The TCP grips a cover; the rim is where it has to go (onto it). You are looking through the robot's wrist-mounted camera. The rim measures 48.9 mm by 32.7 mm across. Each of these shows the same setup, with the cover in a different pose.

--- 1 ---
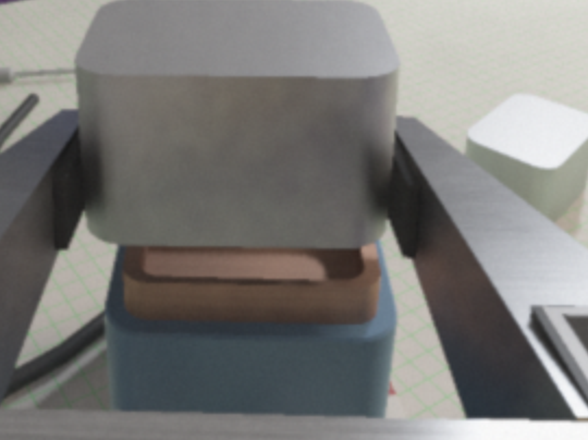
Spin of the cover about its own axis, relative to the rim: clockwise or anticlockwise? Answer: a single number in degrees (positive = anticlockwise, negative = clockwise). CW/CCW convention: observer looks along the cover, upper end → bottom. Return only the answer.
0
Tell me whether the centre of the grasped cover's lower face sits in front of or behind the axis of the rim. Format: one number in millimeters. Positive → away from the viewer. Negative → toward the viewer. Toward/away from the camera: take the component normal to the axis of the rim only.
-1
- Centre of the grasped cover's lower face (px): (236, 188)
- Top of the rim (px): (251, 230)
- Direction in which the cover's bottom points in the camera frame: [0.00, 0.93, 0.36]

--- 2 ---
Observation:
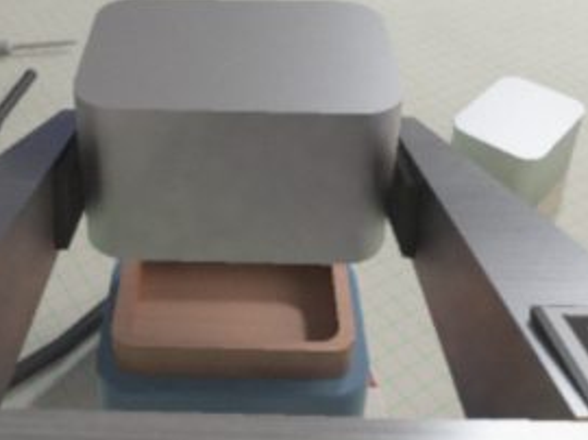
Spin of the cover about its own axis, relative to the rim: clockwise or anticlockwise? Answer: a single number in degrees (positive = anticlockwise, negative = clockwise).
0
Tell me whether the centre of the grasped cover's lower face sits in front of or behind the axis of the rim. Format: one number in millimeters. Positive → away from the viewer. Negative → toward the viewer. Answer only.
0
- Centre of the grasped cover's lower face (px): (235, 191)
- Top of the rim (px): (234, 284)
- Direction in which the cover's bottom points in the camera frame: [-0.01, 0.87, 0.49]
